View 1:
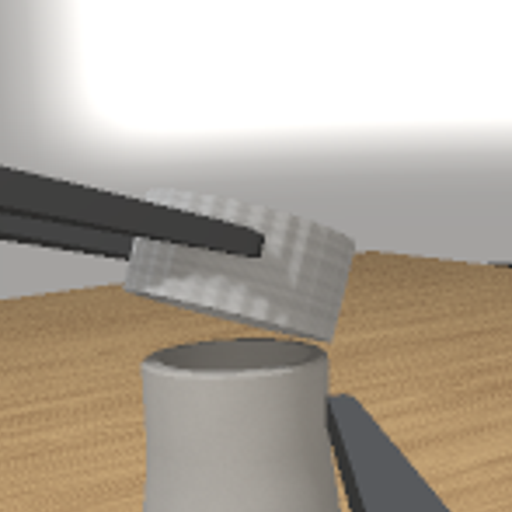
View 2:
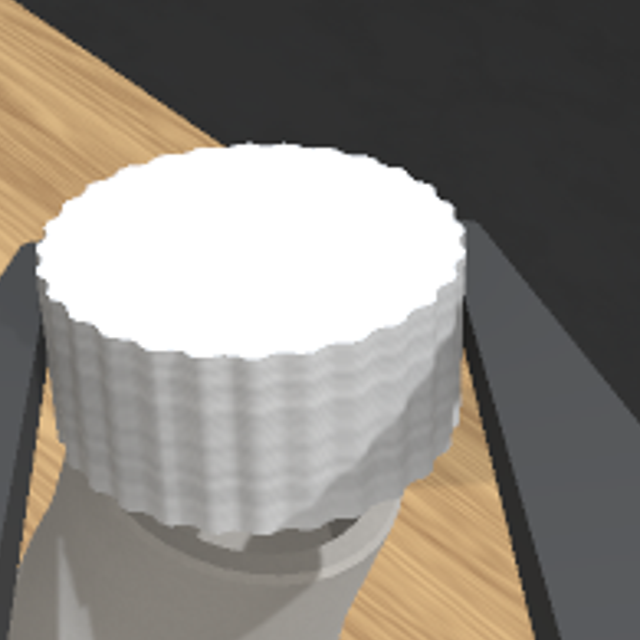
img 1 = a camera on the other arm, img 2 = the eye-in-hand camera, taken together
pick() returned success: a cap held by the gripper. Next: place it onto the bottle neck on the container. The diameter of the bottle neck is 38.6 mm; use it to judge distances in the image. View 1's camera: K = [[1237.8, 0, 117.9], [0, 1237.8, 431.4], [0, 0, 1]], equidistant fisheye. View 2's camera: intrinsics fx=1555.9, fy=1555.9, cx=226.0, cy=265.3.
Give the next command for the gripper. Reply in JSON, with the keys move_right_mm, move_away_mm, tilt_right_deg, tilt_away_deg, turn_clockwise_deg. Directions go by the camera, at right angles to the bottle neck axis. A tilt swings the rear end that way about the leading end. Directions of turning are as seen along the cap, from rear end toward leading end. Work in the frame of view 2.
{"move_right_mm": 0.2, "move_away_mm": 1.6, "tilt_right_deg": 19, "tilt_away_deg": -7, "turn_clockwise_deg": 0}

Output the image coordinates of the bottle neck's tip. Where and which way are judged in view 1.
[234, 354]

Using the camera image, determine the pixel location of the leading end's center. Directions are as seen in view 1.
[226, 316]

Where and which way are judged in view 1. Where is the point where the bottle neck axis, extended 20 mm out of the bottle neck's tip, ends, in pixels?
[229, 258]

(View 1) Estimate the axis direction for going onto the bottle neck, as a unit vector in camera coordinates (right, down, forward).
[0.07, 0.97, 0.25]

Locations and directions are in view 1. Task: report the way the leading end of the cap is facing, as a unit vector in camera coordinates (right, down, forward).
[-0.24, 0.97, 0.07]

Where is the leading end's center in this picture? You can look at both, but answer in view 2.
[257, 402]

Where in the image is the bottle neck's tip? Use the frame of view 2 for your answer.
[244, 440]

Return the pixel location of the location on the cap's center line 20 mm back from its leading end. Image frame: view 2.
[249, 245]

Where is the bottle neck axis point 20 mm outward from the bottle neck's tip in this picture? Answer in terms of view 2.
[292, 319]

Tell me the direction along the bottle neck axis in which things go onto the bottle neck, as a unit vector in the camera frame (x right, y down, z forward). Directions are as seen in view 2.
[-0.25, 0.71, 0.66]

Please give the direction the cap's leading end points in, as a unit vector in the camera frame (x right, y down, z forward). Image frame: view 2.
[0.05, 0.86, 0.51]

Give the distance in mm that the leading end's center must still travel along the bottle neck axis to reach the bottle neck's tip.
8.0 mm

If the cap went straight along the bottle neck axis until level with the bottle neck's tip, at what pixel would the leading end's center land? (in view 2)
[239, 448]

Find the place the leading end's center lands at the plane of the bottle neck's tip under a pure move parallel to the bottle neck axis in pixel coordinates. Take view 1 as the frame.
[228, 354]
